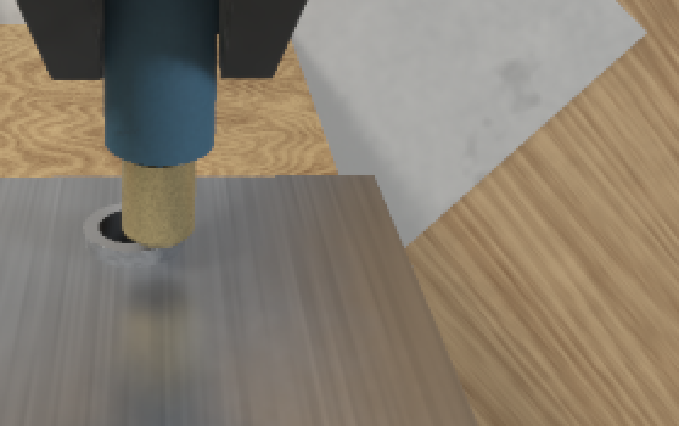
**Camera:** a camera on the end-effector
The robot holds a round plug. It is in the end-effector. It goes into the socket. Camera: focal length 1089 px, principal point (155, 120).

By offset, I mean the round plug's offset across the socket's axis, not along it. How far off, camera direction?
6 mm too close to the camera.

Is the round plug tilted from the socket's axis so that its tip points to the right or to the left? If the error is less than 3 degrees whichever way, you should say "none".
none

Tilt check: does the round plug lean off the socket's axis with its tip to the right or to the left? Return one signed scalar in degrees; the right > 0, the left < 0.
-1

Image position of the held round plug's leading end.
(158, 235)

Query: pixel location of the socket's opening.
(133, 226)

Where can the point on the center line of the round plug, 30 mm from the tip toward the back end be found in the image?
(160, 23)

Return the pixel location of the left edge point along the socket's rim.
(98, 226)

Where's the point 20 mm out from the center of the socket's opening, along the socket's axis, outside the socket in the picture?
(131, 93)

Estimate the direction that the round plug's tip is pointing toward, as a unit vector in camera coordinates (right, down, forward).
[-0.01, 0.91, 0.41]

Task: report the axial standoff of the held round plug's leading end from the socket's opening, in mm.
2 mm

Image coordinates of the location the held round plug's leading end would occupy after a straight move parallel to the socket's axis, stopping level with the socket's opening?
(158, 247)

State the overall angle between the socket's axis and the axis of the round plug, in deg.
1 degree
